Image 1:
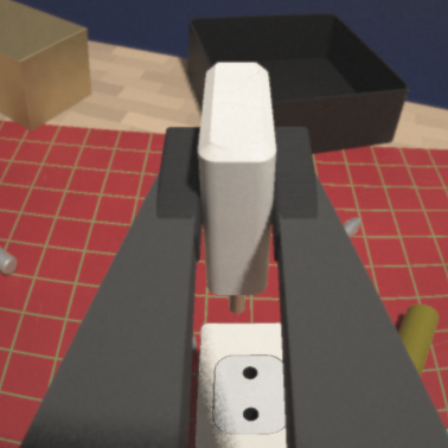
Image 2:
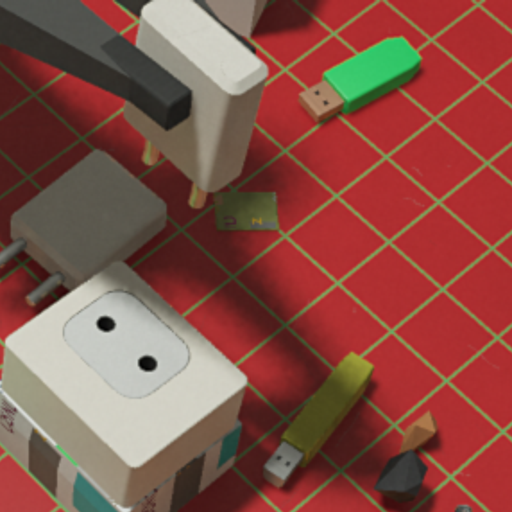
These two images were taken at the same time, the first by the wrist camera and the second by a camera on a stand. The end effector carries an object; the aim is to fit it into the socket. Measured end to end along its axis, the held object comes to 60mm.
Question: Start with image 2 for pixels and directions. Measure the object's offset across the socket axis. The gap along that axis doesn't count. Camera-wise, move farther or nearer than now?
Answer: Nearer
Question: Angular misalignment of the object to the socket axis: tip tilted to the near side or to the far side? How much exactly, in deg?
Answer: far side, 0.6°
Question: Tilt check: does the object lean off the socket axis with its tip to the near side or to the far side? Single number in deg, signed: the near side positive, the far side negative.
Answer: -0.6
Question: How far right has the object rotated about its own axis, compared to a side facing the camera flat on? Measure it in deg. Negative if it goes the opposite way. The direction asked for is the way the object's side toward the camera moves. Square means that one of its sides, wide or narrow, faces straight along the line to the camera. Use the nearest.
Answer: -35.9
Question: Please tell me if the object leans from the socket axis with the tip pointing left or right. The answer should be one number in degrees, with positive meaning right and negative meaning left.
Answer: -0.7
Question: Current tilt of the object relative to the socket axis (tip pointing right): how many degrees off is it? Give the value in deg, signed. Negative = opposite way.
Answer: -0.7
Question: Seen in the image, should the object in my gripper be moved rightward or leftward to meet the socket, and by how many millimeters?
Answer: Leftward, 3.9 mm
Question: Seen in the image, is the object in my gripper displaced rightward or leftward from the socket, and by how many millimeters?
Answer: Rightward, 3.9 mm
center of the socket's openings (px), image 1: [250, 393]
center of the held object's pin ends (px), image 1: [236, 280]
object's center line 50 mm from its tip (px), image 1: [237, 139]
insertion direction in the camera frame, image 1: [0.00, 0.85, 0.53]
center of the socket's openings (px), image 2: [126, 343]
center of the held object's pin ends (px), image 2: [172, 181]
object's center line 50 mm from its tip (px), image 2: [199, 63]
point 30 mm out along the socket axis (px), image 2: [137, 287]
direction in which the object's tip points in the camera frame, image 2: [-0.12, 0.51, 0.85]
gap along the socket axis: 77.3 mm
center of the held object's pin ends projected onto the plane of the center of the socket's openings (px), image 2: [140, 336]
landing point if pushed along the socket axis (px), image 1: [236, 391]
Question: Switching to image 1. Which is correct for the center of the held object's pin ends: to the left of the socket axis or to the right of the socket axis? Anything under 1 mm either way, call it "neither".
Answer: left
